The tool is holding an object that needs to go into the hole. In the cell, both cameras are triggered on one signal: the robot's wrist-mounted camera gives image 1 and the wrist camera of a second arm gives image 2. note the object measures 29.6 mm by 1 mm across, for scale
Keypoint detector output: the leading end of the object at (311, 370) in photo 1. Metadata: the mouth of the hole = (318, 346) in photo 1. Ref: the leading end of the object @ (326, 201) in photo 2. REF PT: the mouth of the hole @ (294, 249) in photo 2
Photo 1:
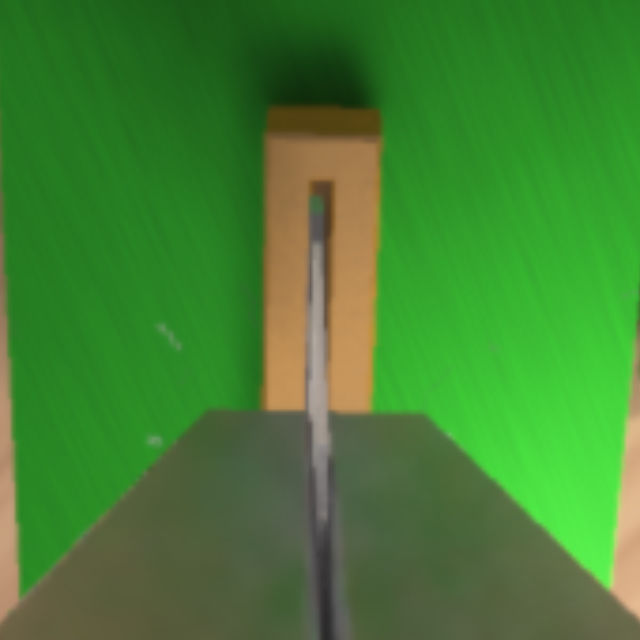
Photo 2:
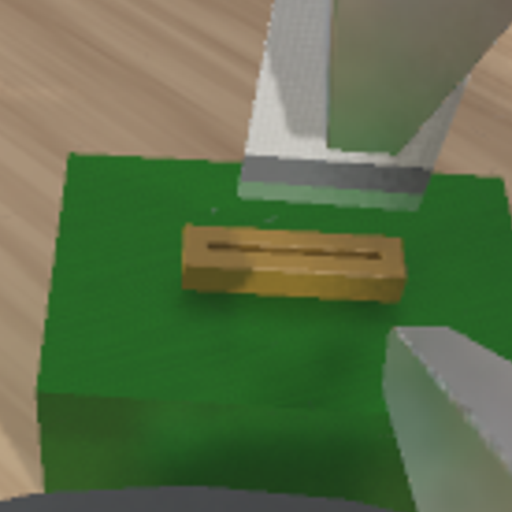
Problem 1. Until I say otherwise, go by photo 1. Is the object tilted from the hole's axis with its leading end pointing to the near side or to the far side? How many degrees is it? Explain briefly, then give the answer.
Leading end at (311, 370)
10 mm back along its center line: (312, 428)
If it were straight, that would be at (308, 431)
The difference has a component of 3.7 px to the near side
At about 11.81 px/mm, that's 3.7 / 11.81 = 0.3 mm
Its rear end leans asin(0.3 / 10) = 2° that way, so its leading end points to the far side
Final answer: 2° to the far side

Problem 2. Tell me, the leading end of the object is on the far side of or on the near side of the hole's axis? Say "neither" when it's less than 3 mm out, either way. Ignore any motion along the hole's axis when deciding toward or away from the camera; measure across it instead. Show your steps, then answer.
Photo 1: leading end at (311, 370), hole at (318, 346)
Photo 2: leading end at (326, 201), hole at (294, 249)
Let g be the gap along the axis, d the offset away from photo 1's camera, and s the offset to the right in photo 1
s ≈ -0.5 mm
In photo 1 it looks 2.0 mm out along the axis: 0.44 g + 0.9 d = 2.0
In photo 2 it looks 8.8 mm out along the axis: 0.66 g - 0.13 d - 0.74 s = 8.8
Solving: g = 12.1 mm, d = -3.7 mm
Final answer: near side

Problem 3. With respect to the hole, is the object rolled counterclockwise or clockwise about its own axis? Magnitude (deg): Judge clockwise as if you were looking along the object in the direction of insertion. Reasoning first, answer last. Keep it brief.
Across its leading end, its midline runs from (304, 370) to (317, 371)
Matched to the hole, that would run from (304, 370) to (317, 371)
So it's rolled about 0°
Final answer: 0°

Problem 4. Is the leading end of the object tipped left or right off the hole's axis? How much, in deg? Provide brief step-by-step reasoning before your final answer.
Leading end at (311, 370)
10 mm back along its center line: (312, 428)
If it were straight, that would be at (308, 431)
The difference has a component of 3.6 px right
At about 13.43 px/mm, that's 3.6 / 13.43 = 0.3 mm
Its rear end leans asin(0.3 / 10) = 2° that way, so its leading end points left
Final answer: 2° left
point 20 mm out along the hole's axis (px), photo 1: (314, 462)
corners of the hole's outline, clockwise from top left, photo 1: (313, 181), (331, 182), (322, 499), (305, 499)
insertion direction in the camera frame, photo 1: [0.05, -0.42, 0.91]
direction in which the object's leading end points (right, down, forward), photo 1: [0.02, -0.39, 0.92]
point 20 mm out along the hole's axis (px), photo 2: (311, 168)
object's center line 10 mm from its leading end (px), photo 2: (339, 159)
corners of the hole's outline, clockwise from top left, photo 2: (207, 241), (381, 251), (382, 258), (206, 248)
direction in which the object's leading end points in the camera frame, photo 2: [-0.04, 0.62, 0.79]
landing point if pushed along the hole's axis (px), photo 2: (315, 249)
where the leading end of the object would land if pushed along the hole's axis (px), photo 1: (314, 306)

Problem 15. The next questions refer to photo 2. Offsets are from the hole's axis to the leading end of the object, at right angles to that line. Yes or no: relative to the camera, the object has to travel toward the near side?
Yes
